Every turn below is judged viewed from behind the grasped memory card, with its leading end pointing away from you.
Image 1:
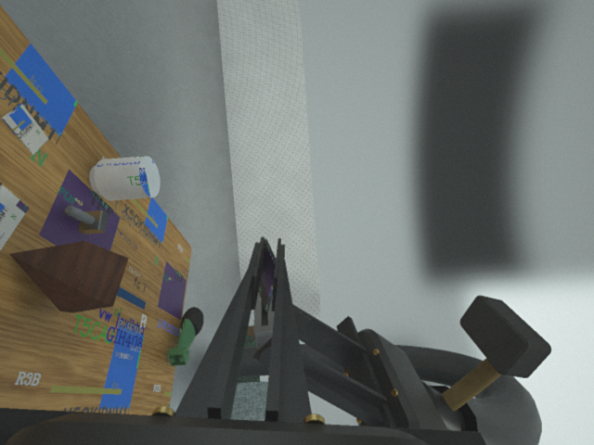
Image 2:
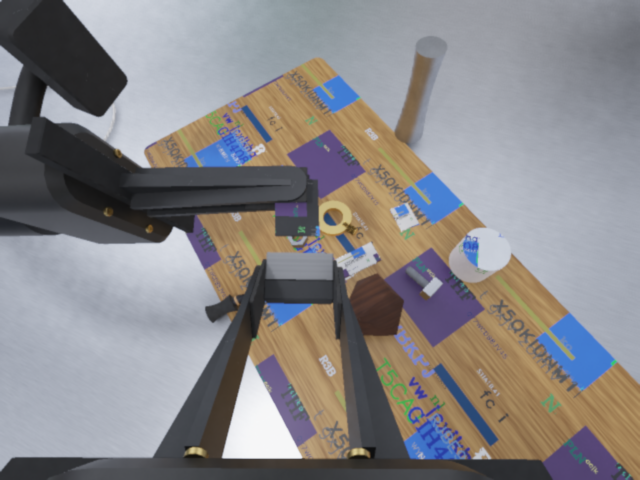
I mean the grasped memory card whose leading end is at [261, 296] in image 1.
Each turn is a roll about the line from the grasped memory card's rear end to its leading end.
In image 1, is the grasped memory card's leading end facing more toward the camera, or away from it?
away
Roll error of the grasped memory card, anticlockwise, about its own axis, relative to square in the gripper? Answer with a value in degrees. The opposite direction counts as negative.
19
